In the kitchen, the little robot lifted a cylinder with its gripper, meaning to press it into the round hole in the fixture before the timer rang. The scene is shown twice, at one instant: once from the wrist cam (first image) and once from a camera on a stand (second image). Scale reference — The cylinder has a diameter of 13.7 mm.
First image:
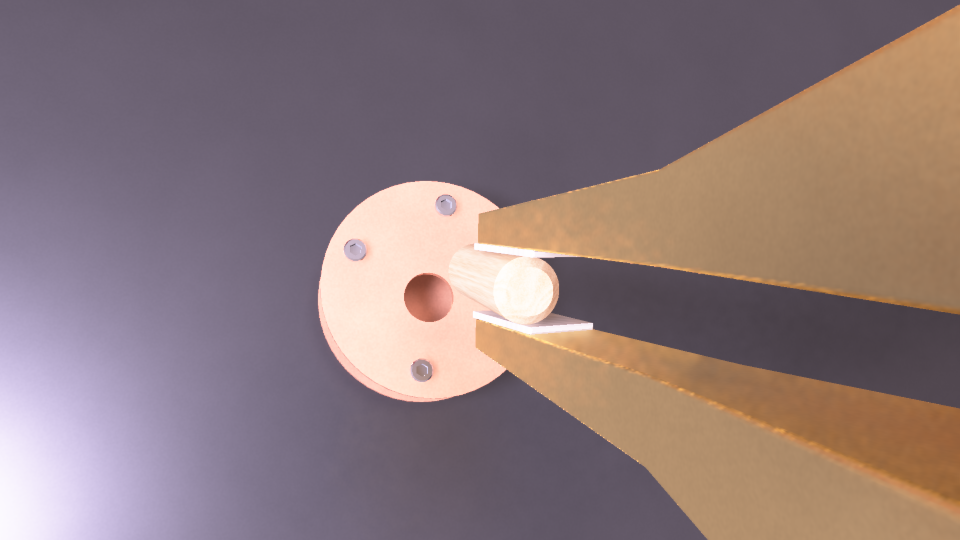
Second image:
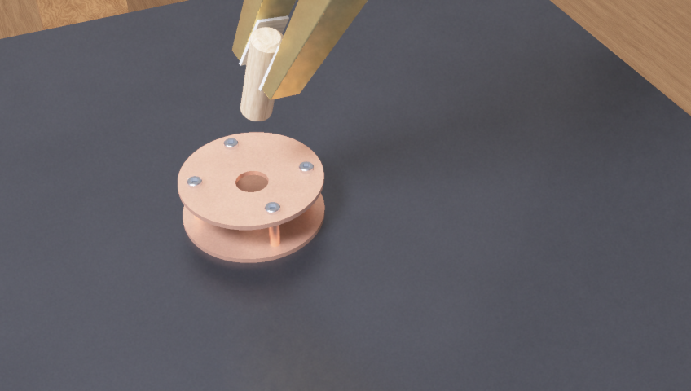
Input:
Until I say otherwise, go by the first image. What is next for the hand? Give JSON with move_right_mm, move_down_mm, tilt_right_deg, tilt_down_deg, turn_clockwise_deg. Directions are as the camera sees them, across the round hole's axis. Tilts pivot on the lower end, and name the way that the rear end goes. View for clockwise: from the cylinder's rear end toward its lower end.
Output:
{"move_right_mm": -5.1, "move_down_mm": 0.6, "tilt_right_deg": -1, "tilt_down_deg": -18, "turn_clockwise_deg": 0}

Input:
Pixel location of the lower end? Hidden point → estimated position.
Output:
(473, 269)

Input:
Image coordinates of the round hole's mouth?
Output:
(428, 297)

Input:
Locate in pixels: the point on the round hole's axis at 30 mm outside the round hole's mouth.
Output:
(448, 276)

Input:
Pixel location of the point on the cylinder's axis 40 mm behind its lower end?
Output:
(519, 287)

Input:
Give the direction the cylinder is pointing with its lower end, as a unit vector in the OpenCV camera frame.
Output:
[-0.25, -0.09, 0.96]

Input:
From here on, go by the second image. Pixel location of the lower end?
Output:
(255, 111)

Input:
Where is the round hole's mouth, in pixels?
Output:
(252, 181)

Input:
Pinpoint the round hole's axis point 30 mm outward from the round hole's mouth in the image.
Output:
(247, 128)

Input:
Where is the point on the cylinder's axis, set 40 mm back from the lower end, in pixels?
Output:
(266, 48)

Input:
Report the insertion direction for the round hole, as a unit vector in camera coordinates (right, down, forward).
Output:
[0.00, 0.75, 0.66]

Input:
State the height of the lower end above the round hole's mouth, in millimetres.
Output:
36.4 mm

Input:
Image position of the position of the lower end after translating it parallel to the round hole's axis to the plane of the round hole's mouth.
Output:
(261, 176)

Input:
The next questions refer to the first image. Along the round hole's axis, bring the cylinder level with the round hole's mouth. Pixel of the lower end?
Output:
(445, 296)
